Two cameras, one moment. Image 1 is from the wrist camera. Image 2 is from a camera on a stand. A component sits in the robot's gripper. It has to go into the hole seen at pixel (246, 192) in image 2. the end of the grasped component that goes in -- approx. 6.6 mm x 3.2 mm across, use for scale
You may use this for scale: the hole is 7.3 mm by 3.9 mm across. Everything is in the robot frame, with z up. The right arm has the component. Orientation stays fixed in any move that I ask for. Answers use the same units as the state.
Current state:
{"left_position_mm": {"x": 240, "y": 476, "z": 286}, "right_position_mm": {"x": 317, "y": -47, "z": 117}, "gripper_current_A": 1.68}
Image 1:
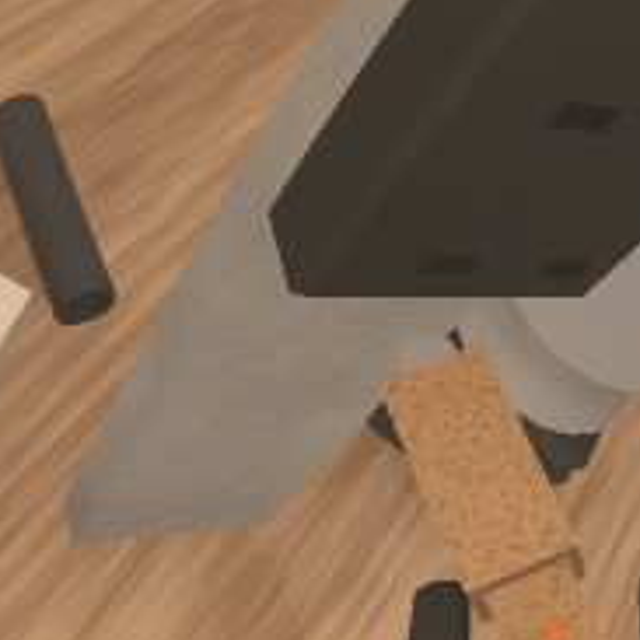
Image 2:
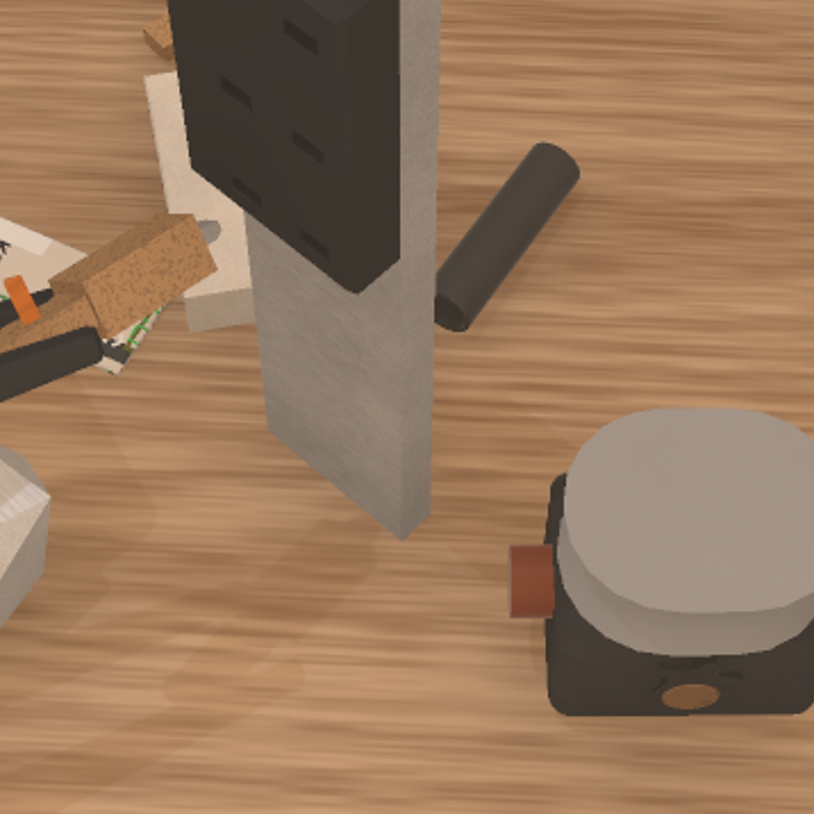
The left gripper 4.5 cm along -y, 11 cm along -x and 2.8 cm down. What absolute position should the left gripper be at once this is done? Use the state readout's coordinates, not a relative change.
{"x": 130, "y": 431, "z": 258}
